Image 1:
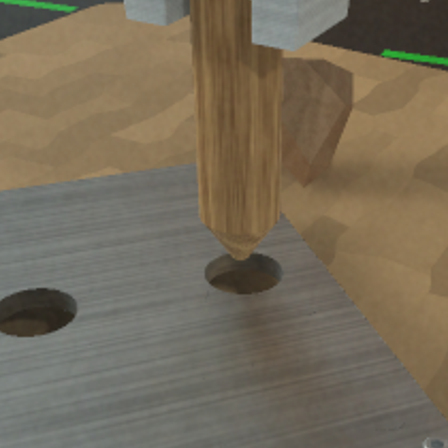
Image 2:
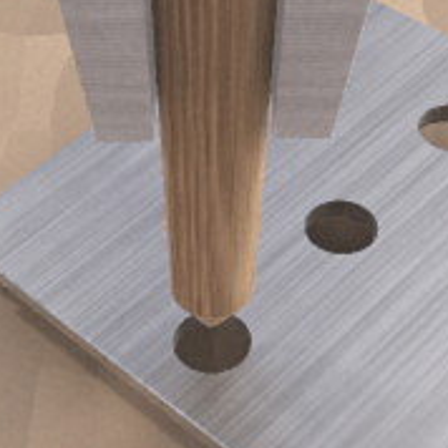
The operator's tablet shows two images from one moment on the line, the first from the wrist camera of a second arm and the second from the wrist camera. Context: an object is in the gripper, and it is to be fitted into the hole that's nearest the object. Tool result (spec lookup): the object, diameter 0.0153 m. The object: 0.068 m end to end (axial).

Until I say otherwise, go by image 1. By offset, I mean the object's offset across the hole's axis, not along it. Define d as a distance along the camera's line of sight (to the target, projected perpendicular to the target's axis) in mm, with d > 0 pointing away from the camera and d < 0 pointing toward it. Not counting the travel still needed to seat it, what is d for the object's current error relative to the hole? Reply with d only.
-1.2
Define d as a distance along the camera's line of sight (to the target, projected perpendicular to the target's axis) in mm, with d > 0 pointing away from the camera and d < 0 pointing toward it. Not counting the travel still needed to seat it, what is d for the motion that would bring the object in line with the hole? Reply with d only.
1.2
